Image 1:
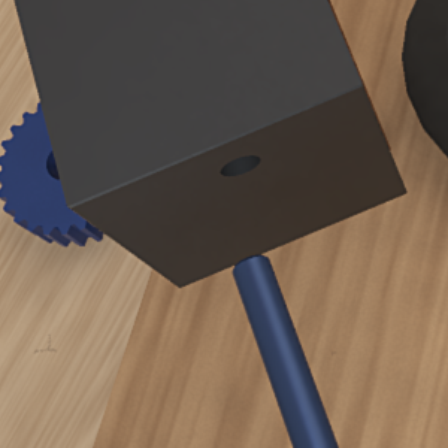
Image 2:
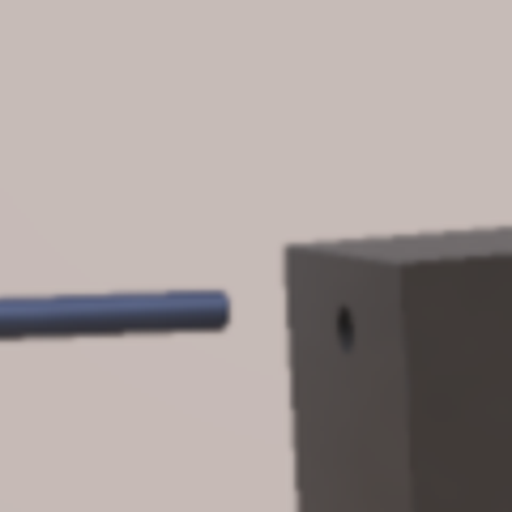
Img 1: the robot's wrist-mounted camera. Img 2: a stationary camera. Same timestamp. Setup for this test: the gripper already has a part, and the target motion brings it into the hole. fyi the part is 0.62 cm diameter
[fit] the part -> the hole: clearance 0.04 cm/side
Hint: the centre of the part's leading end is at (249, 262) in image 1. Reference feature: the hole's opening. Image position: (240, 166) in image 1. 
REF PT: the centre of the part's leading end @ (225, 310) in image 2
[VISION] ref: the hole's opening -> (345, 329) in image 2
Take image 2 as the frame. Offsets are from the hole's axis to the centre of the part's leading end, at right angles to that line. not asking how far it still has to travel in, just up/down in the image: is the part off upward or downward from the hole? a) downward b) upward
b
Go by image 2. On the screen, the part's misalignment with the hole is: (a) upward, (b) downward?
(a) upward
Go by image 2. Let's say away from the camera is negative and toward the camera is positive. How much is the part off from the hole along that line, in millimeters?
-2.6 mm
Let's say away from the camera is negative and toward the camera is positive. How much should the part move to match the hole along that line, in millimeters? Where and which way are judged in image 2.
+2.6 mm
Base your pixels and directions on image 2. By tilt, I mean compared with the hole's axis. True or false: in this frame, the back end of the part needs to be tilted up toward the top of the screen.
False
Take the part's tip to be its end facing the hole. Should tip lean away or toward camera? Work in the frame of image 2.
toward
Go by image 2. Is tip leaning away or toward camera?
away
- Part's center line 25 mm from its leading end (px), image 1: (304, 416)
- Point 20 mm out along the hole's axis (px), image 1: (278, 276)
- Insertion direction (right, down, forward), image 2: [0.93, -0.04, 0.37]
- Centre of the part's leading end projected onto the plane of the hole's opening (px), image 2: (337, 300)
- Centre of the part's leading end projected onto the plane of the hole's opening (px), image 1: (217, 165)
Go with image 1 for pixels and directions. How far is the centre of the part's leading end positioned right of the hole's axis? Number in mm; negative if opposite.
-3.6
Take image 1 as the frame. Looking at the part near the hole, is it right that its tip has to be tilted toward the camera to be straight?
Yes
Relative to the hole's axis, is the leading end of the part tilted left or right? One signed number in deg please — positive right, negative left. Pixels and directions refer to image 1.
-1
